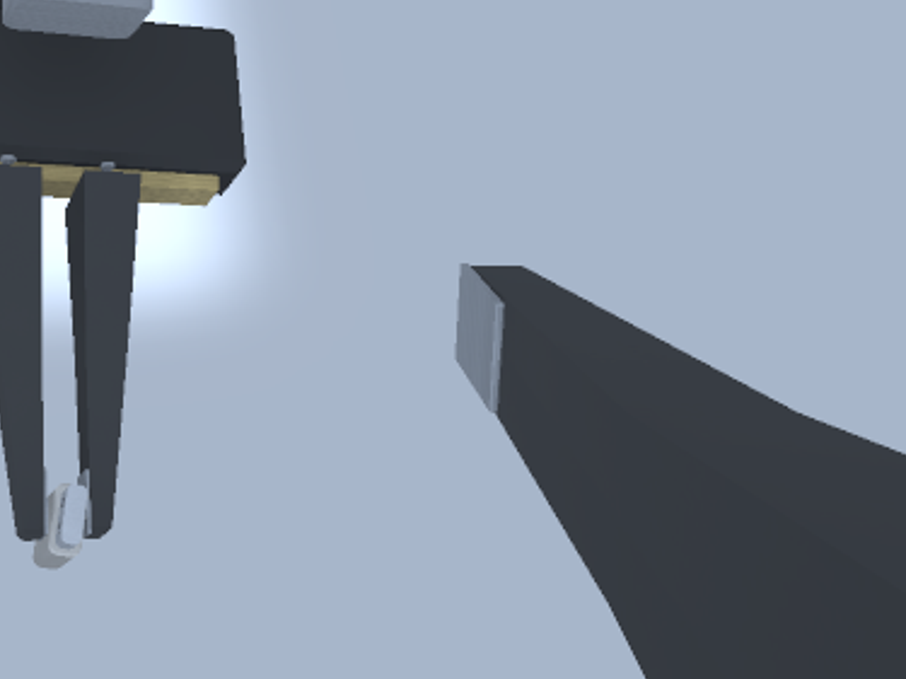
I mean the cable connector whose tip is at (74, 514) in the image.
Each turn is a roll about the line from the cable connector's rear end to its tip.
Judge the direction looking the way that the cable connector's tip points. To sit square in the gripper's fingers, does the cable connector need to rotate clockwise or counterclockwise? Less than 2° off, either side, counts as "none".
Clockwise

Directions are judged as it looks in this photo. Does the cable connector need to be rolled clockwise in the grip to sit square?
No

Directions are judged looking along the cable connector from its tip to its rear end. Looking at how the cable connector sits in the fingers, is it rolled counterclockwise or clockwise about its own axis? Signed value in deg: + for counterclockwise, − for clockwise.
-9
